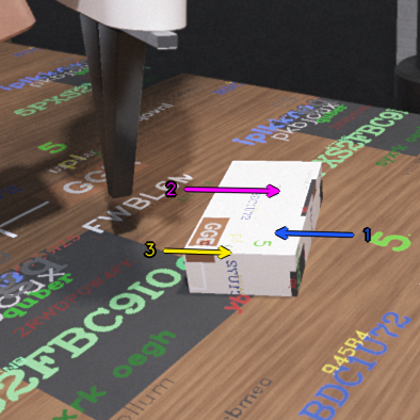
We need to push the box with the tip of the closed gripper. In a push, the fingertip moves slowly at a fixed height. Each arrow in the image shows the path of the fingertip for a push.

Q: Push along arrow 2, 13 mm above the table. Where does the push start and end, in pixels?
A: From (186, 189) to (277, 191)

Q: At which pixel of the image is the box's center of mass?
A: (261, 221)

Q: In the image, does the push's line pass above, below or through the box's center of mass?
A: Above it

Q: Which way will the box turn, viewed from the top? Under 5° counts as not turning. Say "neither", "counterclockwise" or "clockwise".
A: clockwise
